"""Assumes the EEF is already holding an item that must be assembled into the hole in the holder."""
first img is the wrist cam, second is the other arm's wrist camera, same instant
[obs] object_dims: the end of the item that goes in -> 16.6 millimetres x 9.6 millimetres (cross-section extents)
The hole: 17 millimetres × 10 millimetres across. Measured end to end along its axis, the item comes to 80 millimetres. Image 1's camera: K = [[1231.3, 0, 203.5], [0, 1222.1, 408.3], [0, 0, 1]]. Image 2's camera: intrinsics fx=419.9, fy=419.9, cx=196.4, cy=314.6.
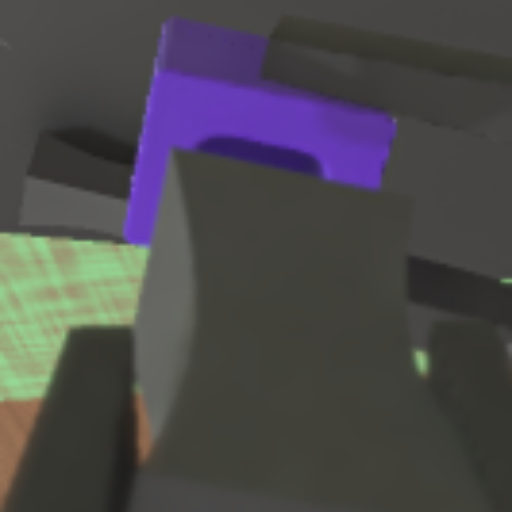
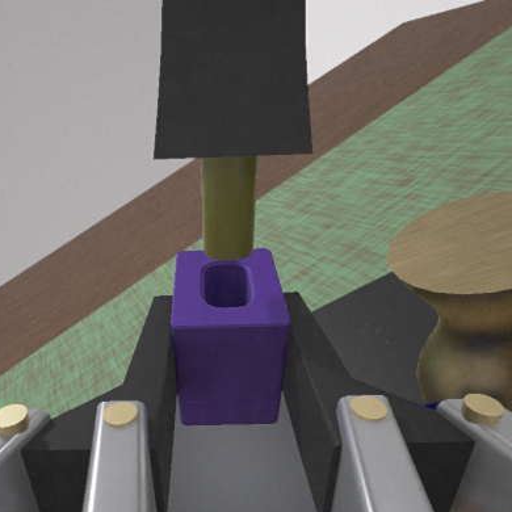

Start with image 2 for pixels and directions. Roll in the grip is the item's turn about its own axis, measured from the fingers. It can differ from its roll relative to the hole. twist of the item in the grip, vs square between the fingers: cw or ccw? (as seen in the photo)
cw

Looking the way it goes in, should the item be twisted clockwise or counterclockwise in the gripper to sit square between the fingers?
It should be twisted counterclockwise in the gripper.

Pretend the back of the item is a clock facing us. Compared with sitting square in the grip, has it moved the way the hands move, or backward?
It has moved the way the hands move, 13°.
